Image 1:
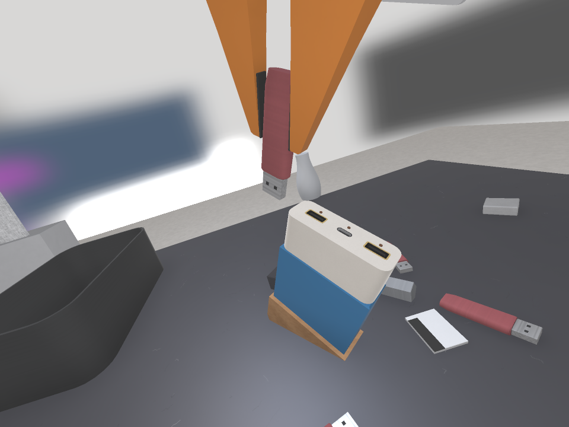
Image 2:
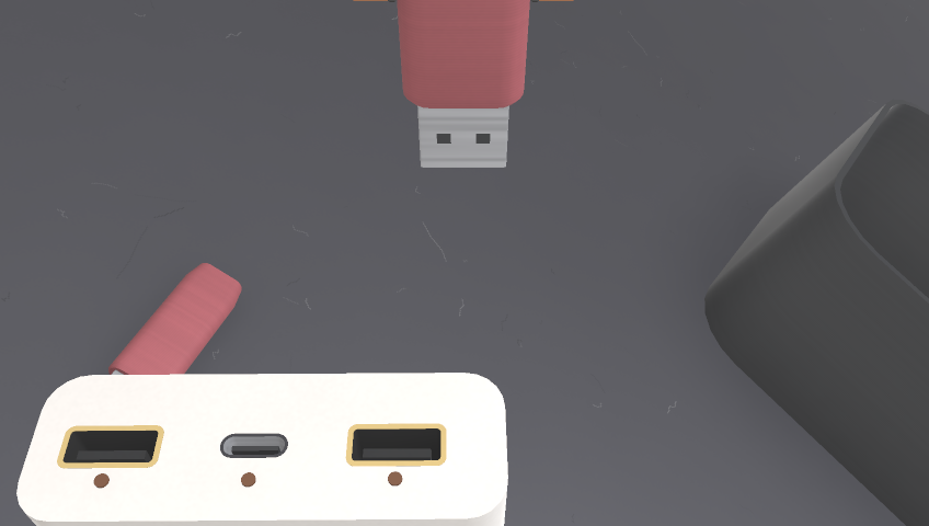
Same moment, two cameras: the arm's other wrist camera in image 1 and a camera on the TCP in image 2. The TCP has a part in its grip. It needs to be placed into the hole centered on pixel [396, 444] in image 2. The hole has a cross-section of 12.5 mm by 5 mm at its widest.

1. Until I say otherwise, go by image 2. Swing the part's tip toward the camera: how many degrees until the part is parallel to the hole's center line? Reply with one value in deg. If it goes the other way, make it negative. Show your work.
If it were straight, the part would be seen about 46° from end-on
It's seen about 46° from end-on
Its tail end leans 46 - 46 = 0°
=> 0
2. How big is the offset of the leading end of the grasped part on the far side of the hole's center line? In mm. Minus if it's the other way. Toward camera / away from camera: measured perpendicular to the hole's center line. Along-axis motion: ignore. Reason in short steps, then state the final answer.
Image 2: tip at (463, 157), hole at (396, 444)
Image 1: tip at (273, 193), hole at (316, 216)
Let g be the gap along the axis, d the offset away from image 2's camera, and s the offset to the right in image 2
s ≈ 11.4 mm
In image 2 it looks 38.3 mm out along the axis: 0.47 g + 0.88 d - 0.08 s = 38.3
In image 1 it looks 6.2 mm out along the axis: 0.8 g - 0.55 d + 0.24 s = 6.2
Solving: g = 25.6 mm, d = 30.9 mm
=> 30.9
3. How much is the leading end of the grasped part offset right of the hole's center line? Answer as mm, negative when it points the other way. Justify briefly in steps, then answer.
Tip at (463, 157), hole at (396, 444)
Gap along the axis ≈ 25.7 mm
Pushed straight in, it lands at (463, 270)
Its miss has a component of 74.6 px right
Scale that way ≈ 6.55 px/mm
Offset = 74.6 / 6.55 = 11.4 mm
=> 11.4
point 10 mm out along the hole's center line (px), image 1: (319, 203)
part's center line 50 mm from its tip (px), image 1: (283, 82)
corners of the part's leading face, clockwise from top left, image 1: (262, 190), (268, 187), (285, 197), (279, 200)
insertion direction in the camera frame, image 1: [-0.08, 0.78, 0.62]
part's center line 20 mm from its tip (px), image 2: (463, 41)
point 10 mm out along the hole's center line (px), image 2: (392, 409)
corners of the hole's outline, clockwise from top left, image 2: (353, 429), (441, 428), (440, 460), (351, 461)
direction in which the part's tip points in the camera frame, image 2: [0.00, 0.63, 0.77]
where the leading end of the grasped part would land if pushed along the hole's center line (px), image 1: (270, 231)
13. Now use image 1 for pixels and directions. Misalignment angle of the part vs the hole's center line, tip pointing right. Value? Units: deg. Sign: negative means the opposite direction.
0
